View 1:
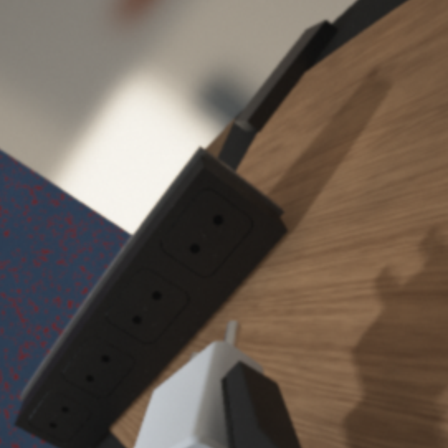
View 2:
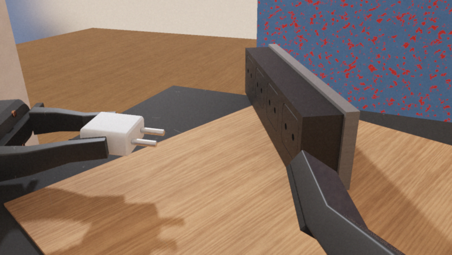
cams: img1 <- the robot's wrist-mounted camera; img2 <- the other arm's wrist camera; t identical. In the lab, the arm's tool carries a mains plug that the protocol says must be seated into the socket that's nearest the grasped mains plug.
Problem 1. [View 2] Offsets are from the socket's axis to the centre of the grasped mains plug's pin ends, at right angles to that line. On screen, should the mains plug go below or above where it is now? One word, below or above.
below
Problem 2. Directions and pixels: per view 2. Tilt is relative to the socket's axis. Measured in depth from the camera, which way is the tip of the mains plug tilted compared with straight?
Toward the camera
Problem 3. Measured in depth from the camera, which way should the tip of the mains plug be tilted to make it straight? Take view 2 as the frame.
Away from the camera
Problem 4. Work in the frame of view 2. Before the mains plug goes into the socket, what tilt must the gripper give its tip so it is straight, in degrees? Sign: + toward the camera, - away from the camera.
-11°
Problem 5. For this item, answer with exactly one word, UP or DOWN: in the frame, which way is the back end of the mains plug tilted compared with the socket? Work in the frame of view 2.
UP
